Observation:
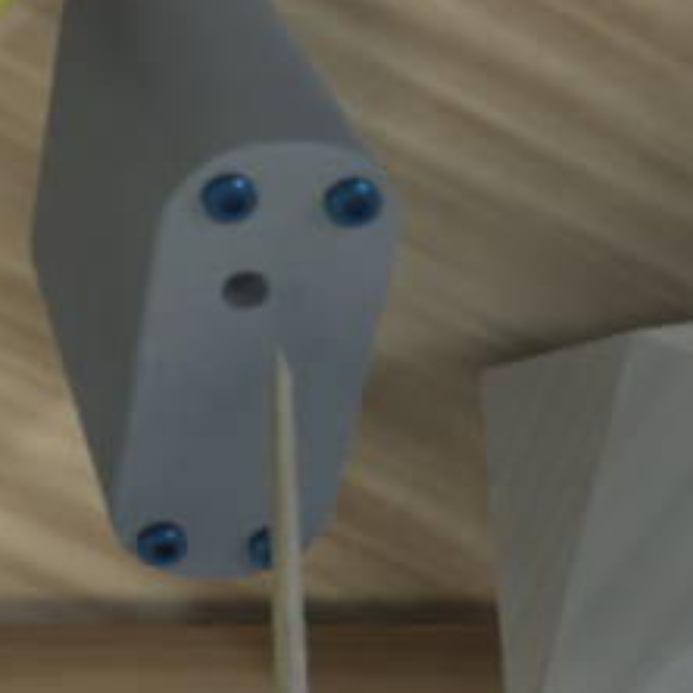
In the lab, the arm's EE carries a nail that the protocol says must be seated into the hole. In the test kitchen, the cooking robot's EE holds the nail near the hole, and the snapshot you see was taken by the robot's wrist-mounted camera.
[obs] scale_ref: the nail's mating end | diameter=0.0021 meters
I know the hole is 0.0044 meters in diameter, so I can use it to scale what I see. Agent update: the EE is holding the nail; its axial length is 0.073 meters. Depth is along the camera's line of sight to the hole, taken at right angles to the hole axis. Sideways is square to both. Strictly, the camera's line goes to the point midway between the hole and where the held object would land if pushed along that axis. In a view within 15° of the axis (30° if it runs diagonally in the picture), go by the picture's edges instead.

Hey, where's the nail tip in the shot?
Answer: [276, 344]
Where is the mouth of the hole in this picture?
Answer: [245, 290]
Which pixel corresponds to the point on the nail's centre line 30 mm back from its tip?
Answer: [291, 685]
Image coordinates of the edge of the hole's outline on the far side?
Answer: [253, 307]
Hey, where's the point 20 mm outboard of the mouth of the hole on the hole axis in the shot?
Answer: [324, 456]
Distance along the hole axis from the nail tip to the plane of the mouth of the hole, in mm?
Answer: 10 mm
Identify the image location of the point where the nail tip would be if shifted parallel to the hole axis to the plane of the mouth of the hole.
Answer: [240, 268]
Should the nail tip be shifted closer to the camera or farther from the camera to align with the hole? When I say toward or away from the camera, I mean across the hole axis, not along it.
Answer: Farther
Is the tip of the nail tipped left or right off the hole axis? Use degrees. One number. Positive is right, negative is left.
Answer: 18
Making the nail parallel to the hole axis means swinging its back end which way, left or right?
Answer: Right
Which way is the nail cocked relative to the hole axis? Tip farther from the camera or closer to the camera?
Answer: Closer
